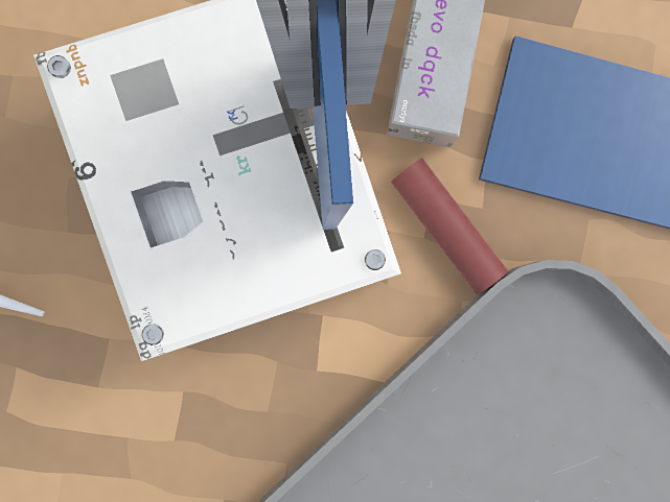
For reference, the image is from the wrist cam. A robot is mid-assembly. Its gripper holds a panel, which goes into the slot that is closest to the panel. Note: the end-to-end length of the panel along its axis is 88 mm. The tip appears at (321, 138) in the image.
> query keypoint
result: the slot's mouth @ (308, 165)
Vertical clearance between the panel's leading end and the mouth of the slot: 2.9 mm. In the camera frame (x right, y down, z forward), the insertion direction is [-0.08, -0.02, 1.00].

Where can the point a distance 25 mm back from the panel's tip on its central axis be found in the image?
(323, 122)
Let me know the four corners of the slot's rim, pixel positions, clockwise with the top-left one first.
(272, 81), (286, 77), (344, 248), (330, 252)
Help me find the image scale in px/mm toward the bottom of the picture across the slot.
3.9
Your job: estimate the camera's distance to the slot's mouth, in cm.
22.9 cm
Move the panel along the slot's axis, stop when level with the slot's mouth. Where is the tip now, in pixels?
(321, 141)
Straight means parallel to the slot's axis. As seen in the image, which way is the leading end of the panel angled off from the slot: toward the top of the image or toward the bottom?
top
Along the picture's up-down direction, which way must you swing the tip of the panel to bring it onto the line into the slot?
Downward
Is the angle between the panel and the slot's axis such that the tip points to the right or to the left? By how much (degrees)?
1 degree left
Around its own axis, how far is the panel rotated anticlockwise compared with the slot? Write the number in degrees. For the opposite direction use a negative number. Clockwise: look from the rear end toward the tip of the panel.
-14
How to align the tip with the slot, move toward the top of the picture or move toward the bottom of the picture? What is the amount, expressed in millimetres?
6.2 mm down
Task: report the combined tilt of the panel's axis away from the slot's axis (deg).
2
